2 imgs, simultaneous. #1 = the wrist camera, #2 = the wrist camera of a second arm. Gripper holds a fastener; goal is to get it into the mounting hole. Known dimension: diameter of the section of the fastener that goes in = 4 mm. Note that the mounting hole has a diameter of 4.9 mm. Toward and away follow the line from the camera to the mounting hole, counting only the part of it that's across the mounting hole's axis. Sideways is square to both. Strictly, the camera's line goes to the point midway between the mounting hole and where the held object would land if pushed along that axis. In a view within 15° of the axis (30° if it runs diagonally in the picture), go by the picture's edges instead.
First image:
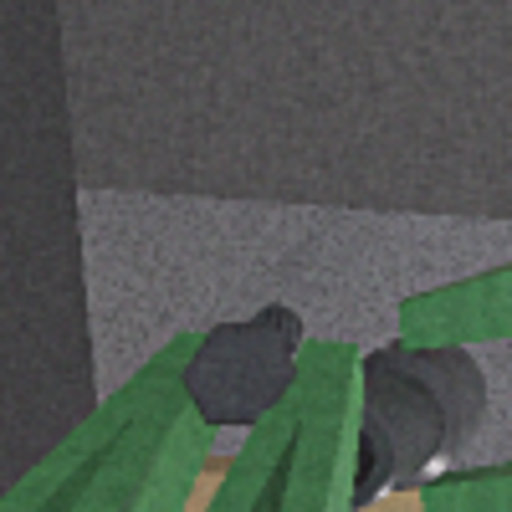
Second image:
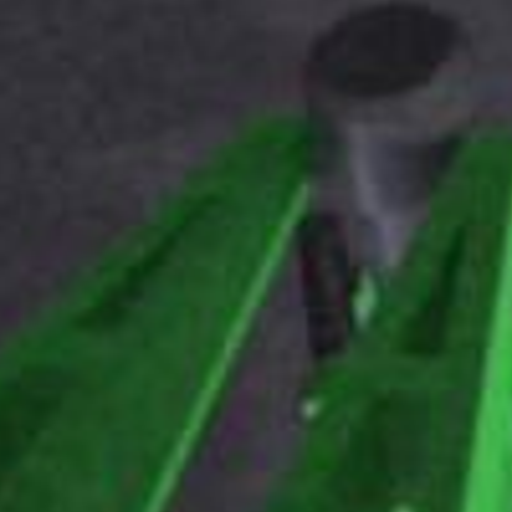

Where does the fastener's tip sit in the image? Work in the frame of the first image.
(276, 330)

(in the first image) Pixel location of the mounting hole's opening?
(343, 457)

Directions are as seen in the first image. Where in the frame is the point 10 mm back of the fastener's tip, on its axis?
(256, 354)

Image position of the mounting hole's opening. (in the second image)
(428, 273)

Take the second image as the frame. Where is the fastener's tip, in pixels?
(316, 225)

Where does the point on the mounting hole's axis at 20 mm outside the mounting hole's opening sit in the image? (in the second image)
(458, 427)

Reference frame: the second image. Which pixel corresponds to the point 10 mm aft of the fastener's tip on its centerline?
(332, 324)

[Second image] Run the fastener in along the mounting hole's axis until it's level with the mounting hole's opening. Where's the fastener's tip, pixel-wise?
(315, 221)

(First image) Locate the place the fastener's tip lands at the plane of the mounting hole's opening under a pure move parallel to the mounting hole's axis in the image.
(278, 329)

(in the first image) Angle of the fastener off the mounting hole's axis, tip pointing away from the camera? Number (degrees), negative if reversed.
9

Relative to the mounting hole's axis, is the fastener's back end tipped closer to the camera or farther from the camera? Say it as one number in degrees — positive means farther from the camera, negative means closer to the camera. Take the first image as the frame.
-9

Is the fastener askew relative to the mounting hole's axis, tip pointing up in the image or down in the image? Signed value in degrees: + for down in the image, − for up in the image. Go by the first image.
-6

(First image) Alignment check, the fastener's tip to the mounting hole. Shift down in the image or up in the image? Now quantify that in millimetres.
10.7 mm down

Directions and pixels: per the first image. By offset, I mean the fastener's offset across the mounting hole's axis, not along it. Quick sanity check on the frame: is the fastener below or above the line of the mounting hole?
Above
